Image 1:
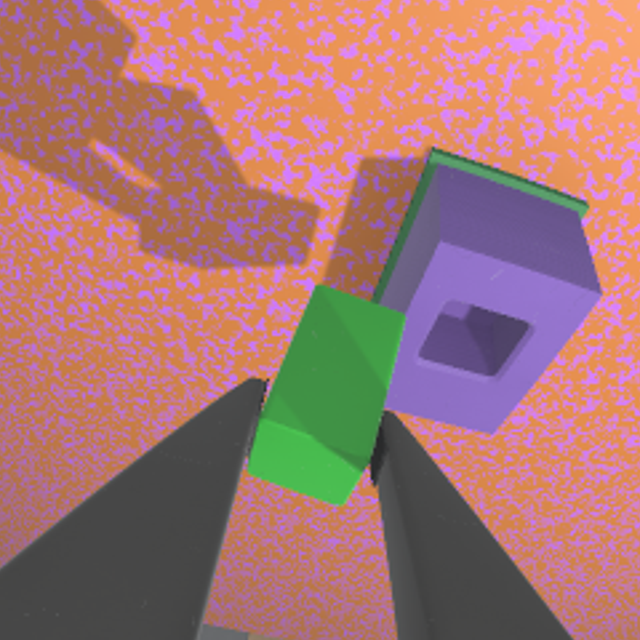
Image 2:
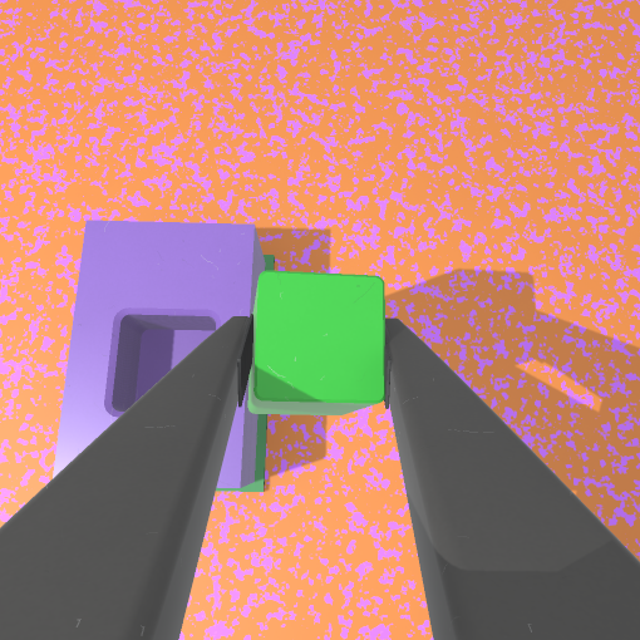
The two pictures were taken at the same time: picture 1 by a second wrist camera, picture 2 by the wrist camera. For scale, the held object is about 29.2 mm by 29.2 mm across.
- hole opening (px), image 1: (472, 344)
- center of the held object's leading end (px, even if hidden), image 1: (350, 329)
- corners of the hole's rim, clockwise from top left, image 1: (447, 301), (532, 327), (493, 381), (415, 361)
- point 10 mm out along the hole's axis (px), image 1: (473, 367)
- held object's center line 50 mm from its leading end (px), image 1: (306, 459)
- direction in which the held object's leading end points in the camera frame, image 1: [0.26, -0.70, 0.67]
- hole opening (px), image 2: (163, 362)
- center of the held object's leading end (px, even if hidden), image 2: (298, 364)
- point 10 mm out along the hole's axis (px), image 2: (156, 357)
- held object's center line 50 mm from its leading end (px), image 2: (320, 337)
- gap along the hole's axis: 9 mm
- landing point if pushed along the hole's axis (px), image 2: (299, 368)
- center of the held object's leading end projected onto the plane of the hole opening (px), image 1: (353, 309)
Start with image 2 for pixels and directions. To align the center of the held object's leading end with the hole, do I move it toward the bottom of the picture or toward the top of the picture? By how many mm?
up, 2 mm
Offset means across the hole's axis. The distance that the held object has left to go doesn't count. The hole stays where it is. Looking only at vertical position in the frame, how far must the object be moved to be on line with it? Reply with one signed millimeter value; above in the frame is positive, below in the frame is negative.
+2 mm
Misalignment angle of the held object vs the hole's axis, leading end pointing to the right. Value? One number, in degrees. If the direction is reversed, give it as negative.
-7
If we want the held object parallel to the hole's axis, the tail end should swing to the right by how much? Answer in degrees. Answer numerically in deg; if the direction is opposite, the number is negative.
-7
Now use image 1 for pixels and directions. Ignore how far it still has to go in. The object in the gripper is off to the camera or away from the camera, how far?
To the camera, 14 mm.
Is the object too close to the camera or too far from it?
Too close
